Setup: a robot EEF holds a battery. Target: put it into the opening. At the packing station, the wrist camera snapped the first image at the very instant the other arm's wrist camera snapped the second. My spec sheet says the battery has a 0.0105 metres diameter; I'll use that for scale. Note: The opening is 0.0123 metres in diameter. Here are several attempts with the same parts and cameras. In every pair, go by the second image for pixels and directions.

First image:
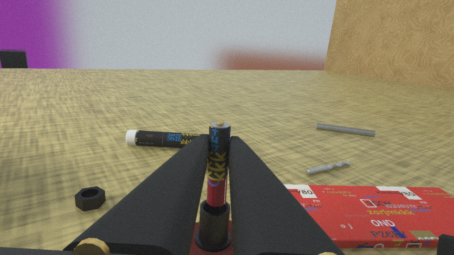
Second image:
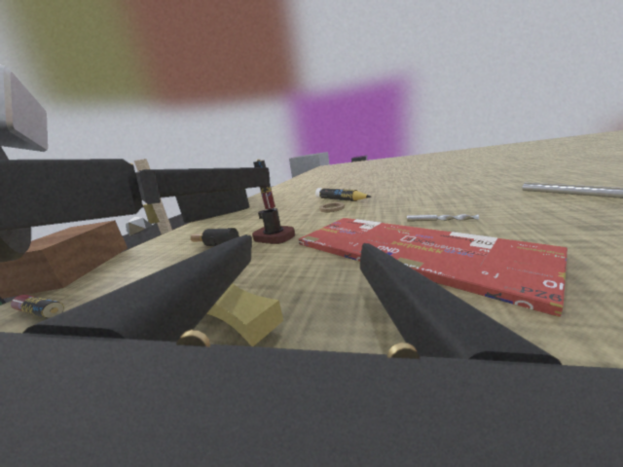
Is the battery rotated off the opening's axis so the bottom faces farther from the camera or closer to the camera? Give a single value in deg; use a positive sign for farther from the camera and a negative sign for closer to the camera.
0
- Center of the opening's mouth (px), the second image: x=269, y=210
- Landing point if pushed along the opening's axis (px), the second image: x=270, y=210

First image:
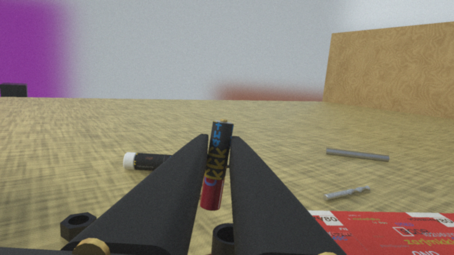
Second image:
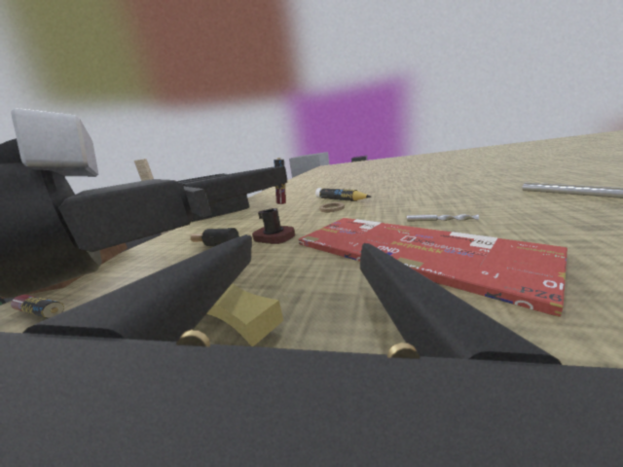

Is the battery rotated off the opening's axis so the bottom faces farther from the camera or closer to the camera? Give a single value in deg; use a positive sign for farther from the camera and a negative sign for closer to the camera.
2
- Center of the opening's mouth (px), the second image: x=269, y=210
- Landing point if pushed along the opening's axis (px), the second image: x=281, y=204
